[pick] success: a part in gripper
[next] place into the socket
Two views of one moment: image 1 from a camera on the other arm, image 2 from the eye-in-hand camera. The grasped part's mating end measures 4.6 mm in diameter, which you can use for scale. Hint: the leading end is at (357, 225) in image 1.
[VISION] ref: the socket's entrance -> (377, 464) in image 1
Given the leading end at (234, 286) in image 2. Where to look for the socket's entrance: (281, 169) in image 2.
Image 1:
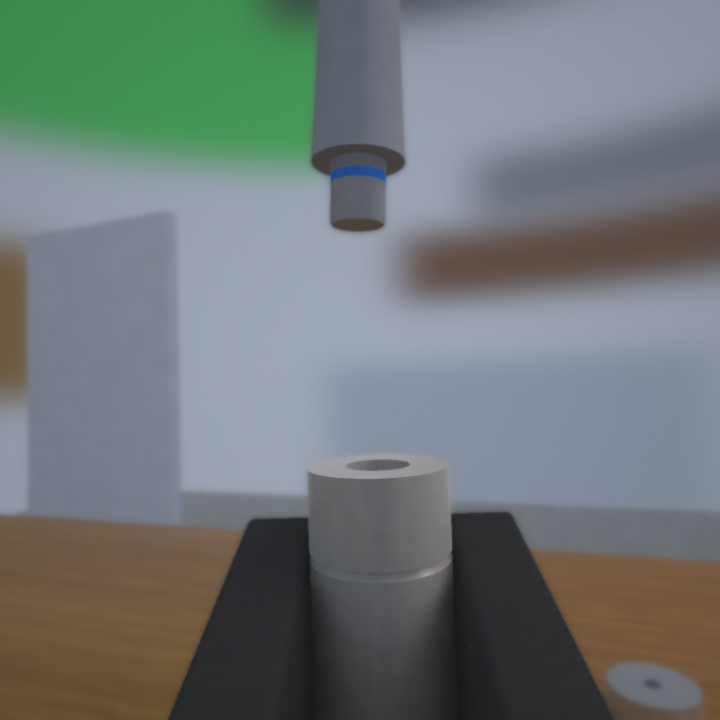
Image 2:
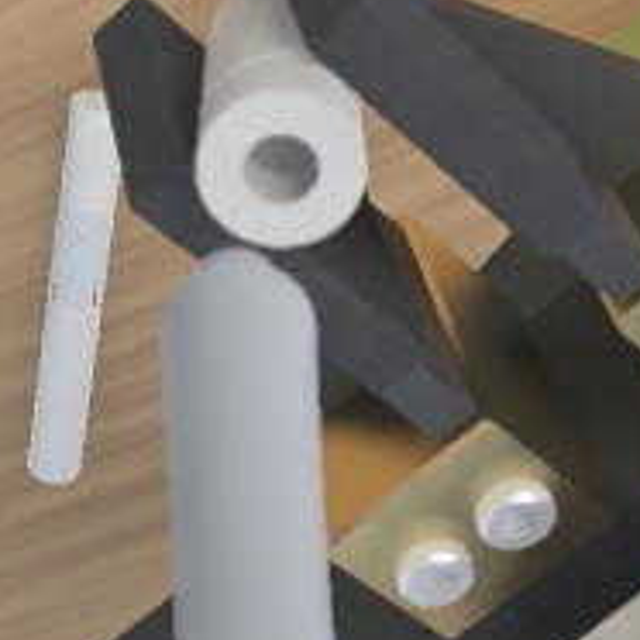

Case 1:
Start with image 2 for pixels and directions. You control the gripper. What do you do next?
Swing the part's tail end 2 degrees left, pivoting on its leading end. Move the part 2.6 mm right and 1.4 mm away from the camera. Then push it straight in.
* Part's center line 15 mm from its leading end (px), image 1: (358, 41)
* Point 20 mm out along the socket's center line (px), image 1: (368, 198)
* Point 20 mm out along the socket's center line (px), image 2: (284, 322)
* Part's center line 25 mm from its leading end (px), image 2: (249, 562)
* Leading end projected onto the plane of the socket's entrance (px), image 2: (239, 148)
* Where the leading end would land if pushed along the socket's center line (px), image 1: (365, 459)
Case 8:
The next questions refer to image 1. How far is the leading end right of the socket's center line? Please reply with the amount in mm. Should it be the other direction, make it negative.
-0.9
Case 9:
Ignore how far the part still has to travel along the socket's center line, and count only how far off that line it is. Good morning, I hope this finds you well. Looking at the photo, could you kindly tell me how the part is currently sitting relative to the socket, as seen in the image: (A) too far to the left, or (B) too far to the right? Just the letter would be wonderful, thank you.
A
